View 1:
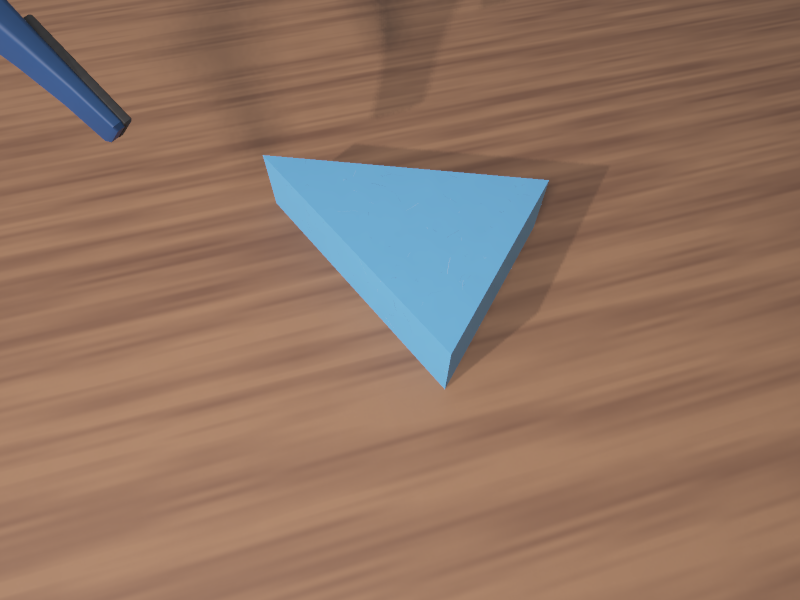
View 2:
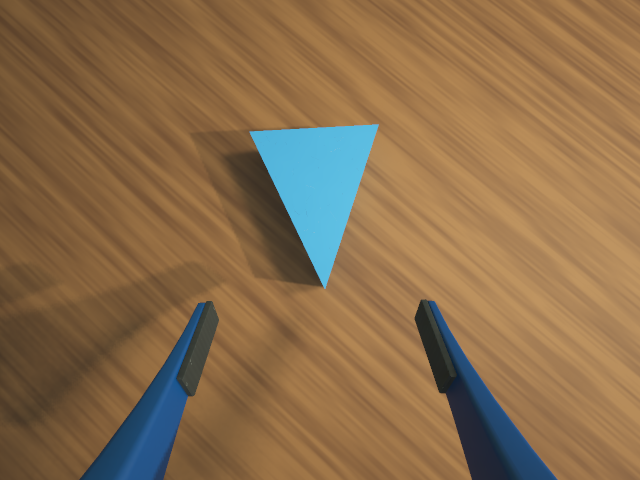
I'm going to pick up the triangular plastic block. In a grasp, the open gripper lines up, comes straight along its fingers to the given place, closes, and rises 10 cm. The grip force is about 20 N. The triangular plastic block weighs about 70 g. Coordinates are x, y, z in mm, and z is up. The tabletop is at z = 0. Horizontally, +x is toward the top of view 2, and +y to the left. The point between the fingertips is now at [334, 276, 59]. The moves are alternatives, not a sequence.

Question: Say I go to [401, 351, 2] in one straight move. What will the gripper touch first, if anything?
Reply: The triangular plastic block

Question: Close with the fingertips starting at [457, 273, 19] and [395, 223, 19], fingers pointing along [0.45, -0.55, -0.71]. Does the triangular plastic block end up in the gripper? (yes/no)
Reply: no

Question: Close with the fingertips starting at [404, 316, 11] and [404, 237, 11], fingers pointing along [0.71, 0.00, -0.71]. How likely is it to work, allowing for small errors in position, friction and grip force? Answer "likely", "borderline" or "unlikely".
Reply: likely

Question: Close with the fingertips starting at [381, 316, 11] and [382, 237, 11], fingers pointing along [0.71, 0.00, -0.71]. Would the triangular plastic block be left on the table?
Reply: No

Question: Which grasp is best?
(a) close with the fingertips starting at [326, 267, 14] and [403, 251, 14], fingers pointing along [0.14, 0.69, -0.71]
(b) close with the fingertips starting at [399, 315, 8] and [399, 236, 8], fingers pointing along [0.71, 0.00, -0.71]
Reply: (b)

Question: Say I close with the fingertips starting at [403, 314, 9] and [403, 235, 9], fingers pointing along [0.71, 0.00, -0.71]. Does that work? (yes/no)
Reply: yes

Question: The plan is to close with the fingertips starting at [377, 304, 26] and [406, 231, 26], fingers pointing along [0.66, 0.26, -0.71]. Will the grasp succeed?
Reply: No

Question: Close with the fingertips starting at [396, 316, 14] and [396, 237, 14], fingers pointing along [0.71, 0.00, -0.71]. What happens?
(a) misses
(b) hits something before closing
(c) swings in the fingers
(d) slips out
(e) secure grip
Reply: e

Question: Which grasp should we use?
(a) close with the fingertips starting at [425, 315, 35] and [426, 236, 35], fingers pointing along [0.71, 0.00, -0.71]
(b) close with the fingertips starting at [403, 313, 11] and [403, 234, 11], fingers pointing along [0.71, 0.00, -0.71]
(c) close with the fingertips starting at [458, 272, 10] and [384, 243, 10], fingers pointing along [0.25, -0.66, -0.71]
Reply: (b)
